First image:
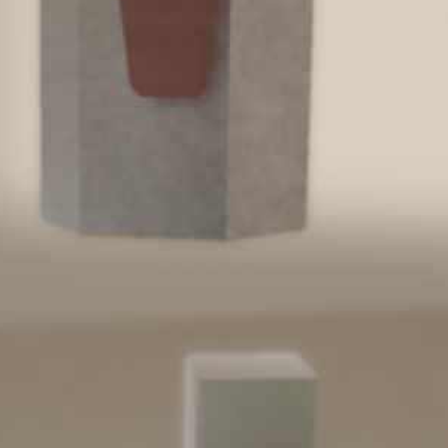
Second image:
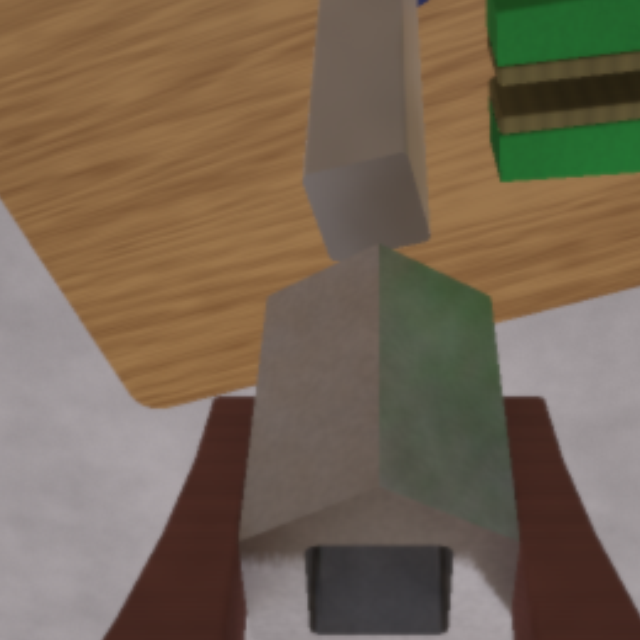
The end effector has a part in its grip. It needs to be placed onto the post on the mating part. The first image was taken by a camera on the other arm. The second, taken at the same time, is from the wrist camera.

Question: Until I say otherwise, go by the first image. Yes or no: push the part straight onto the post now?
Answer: No. Turn the part 15 degrees counterclockwise, as seen from its tail end. Shift the part 8.5 mm right. Then slide it straight on.

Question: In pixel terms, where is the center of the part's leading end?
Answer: (172, 226)

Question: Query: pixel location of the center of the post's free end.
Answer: (249, 365)

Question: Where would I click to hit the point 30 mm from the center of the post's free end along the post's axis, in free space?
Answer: (256, 80)

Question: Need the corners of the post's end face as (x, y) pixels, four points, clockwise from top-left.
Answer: (184, 353), (295, 352), (320, 377), (197, 379)

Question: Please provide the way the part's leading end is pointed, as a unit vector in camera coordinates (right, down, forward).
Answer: [-0.03, 0.98, 0.19]

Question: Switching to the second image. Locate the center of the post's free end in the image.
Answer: (367, 209)

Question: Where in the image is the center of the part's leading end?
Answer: (379, 344)

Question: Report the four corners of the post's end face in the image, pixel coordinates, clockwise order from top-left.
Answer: (299, 176), (406, 151), (432, 240), (331, 262)

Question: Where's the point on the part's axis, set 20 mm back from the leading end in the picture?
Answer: (379, 472)

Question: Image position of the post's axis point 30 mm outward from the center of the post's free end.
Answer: (365, 378)

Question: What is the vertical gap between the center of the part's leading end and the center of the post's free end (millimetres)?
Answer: 14.8

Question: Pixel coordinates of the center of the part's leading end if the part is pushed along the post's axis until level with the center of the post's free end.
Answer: (379, 266)

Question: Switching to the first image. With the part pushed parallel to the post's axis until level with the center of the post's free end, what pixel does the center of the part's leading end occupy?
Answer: (170, 364)
